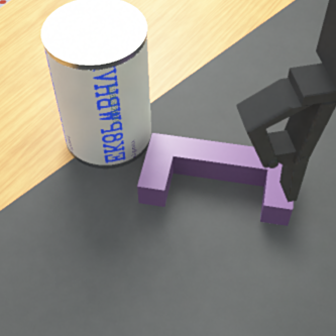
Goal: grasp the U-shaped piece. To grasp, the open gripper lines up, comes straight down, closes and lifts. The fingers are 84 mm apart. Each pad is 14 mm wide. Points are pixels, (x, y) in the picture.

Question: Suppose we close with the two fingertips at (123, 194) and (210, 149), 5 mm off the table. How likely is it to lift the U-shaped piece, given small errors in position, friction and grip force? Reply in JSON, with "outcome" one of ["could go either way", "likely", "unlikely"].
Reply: {"outcome": "unlikely"}
